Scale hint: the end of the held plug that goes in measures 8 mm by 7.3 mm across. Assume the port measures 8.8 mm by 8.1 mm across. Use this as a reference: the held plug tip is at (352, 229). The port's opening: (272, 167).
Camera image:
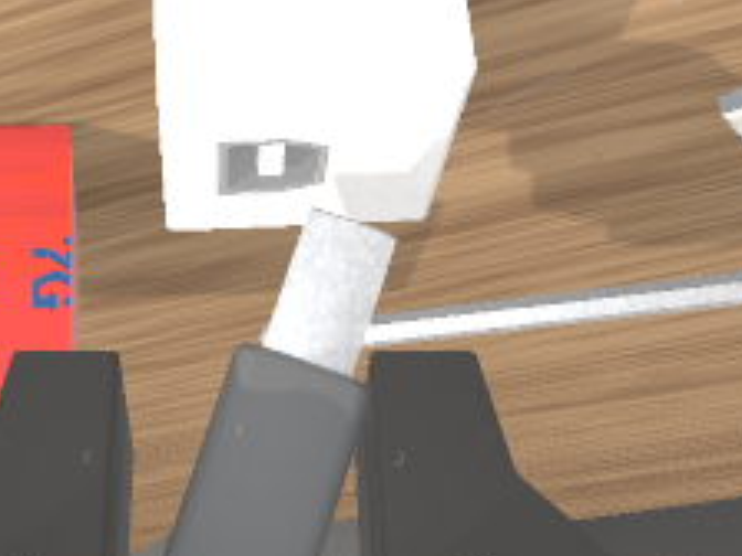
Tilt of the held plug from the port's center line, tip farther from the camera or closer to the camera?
closer

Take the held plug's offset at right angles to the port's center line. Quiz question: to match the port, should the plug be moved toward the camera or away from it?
Away from it

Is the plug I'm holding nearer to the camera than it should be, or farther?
It's nearer than it should be.

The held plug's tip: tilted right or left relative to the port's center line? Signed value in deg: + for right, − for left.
+23.3

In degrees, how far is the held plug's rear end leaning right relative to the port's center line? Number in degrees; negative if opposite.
-23.3
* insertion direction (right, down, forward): [-0.06, -0.91, 0.41]
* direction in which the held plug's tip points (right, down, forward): [0.33, -0.93, 0.17]
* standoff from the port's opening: 9.6 mm
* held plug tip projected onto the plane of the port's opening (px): (342, 126)
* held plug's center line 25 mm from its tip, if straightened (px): (383, 535)
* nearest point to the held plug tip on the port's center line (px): (279, 266)
